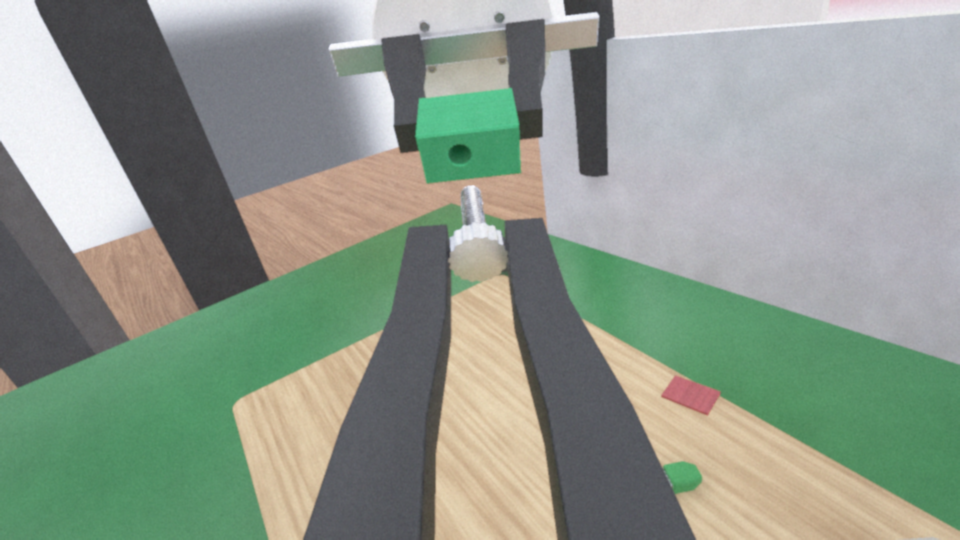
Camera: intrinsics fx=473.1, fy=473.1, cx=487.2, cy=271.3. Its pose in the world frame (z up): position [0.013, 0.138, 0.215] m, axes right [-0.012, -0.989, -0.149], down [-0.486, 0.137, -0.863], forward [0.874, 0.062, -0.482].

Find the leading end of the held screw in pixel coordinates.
[470, 194]
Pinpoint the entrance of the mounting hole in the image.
[459, 155]
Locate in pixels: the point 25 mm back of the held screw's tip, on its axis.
[477, 253]
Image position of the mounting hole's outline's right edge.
[471, 154]
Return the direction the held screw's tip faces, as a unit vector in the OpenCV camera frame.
[-0.10, -0.69, 0.72]
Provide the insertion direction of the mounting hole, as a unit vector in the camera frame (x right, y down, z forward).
[-0.06, -0.72, 0.69]
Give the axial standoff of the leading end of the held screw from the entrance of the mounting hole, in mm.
24.1 mm
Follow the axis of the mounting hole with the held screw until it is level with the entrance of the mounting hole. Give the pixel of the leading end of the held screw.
[468, 147]
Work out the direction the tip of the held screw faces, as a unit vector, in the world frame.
[0.97, 0.05, 0.26]
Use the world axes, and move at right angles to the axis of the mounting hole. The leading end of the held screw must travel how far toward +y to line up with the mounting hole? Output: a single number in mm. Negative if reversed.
3.0
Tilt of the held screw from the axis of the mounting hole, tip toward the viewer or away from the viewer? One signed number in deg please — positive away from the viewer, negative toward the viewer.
3
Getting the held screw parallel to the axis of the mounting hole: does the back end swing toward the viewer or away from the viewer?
Away
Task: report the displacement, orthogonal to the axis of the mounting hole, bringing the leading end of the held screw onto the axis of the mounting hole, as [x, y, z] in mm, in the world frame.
[0.6, 3.0, -2.1]
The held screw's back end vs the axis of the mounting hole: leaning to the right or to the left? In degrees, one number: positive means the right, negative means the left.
2
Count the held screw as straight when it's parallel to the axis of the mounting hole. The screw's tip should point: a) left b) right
b
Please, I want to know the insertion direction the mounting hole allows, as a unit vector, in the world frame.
[0.96, 0.00, 0.29]
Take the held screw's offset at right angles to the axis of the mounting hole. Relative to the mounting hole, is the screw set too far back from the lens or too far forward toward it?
Too far forward toward the lens, 2.6 mm.
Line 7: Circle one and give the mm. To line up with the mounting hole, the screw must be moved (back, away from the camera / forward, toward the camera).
Back, away from the camera, 2.6 mm
